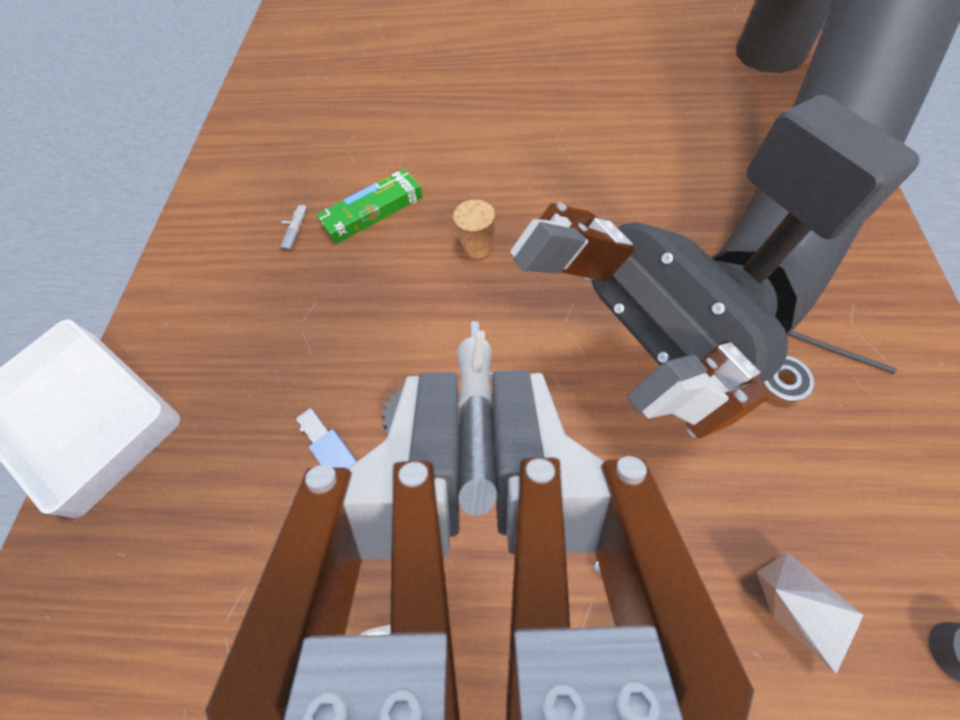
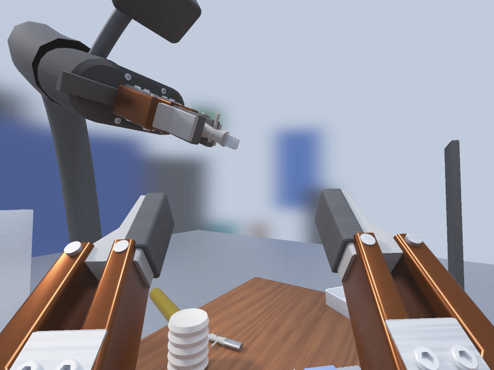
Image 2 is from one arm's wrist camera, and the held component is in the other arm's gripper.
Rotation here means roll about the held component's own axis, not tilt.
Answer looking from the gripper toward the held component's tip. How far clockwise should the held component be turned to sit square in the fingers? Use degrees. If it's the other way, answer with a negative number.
-5.6

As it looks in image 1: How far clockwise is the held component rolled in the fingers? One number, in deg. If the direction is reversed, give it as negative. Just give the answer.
5.6

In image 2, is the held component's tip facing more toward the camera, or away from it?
toward

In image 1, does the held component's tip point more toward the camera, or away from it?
away
